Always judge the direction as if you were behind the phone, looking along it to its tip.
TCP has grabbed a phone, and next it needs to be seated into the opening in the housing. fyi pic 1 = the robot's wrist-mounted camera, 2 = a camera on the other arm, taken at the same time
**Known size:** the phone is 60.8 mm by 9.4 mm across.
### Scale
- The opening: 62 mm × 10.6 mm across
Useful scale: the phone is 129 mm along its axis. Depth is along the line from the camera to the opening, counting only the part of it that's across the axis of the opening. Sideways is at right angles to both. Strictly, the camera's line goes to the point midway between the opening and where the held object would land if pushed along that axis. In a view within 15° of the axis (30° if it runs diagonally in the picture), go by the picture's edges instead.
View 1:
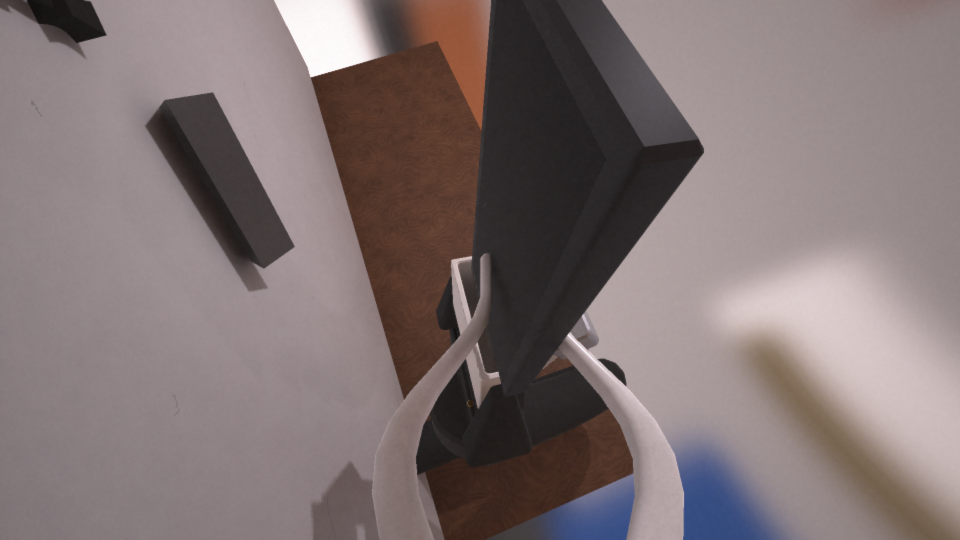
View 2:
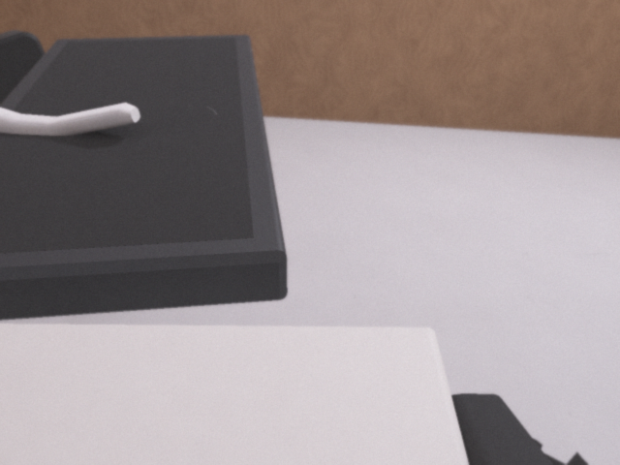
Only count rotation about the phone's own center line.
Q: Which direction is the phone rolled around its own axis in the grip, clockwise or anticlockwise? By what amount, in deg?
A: anticlockwise, 13°
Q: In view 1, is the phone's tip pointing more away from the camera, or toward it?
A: away
